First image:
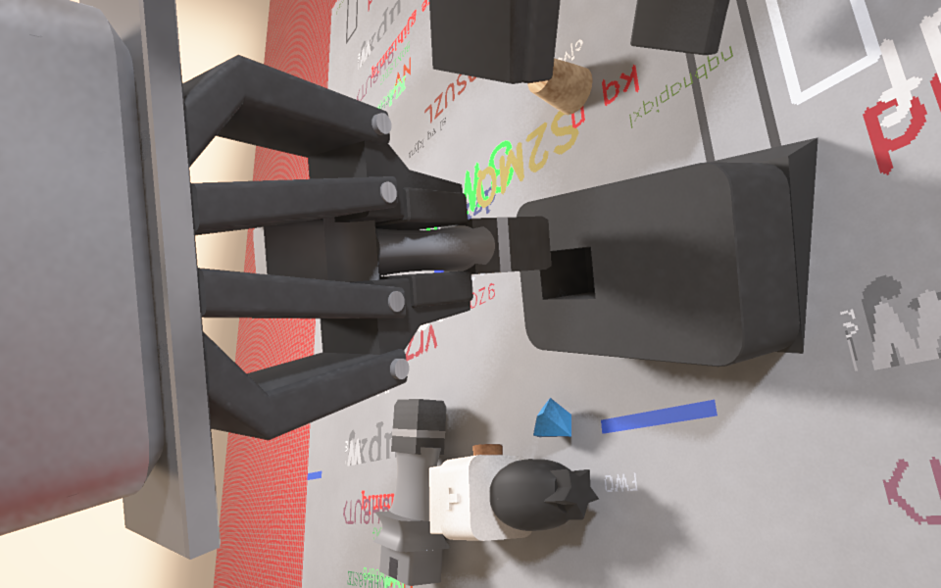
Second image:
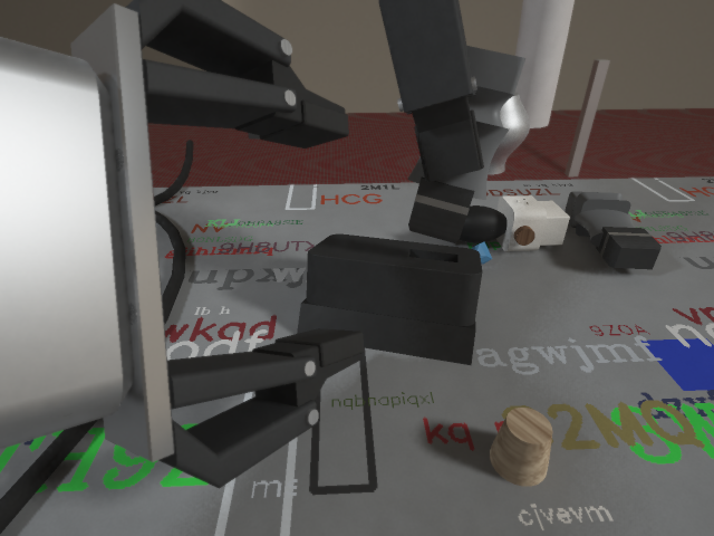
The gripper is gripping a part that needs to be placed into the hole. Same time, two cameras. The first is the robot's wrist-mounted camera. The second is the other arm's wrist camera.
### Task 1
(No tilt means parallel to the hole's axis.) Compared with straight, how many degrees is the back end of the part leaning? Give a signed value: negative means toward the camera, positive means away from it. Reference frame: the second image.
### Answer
-3°
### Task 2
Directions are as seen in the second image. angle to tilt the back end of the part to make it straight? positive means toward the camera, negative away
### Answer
-3°
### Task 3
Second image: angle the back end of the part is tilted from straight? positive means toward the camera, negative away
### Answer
+3°
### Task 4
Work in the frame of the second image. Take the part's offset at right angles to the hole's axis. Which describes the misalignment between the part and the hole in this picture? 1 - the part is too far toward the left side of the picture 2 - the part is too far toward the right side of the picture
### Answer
1
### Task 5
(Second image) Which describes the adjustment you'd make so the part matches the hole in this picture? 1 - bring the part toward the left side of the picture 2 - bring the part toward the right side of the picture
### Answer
2
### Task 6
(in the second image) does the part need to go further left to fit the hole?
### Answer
no
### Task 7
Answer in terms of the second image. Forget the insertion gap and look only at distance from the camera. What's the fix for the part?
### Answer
Move it away from the camera.
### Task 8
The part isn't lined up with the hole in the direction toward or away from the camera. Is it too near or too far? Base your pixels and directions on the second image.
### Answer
Too near
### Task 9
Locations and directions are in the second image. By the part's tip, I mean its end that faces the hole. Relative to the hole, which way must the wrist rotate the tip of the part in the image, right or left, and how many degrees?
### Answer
Right, 10 degrees
